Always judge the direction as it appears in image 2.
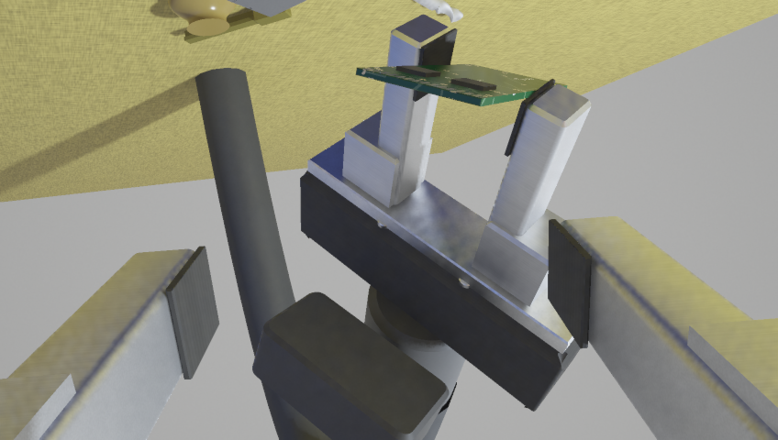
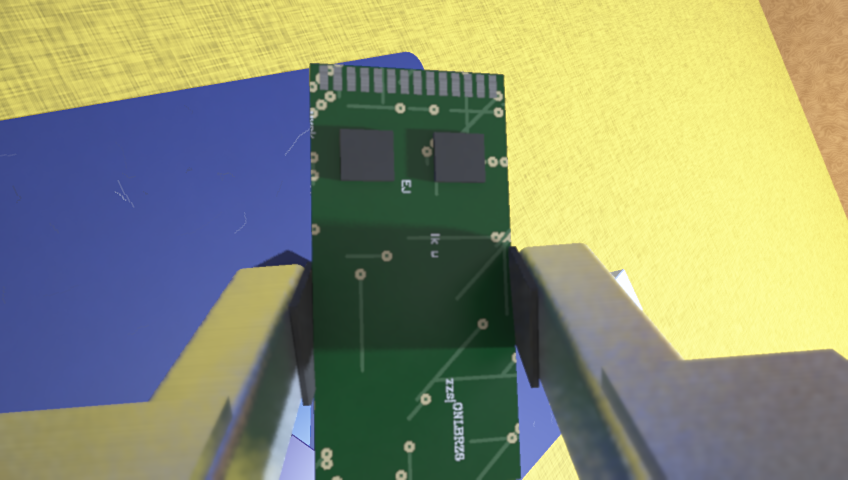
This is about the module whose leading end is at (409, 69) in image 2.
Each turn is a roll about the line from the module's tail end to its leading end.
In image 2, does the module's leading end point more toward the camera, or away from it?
away

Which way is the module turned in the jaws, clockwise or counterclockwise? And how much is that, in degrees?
clockwise, 14°
